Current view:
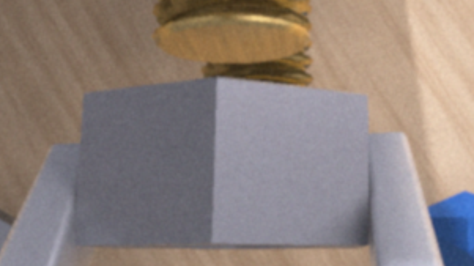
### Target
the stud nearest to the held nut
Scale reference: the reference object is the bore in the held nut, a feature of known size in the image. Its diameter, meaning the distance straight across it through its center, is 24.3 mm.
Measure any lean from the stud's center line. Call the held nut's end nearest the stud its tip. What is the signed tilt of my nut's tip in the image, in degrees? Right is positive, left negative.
2°
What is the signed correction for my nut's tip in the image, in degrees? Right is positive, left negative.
-2°
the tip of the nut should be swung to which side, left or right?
left
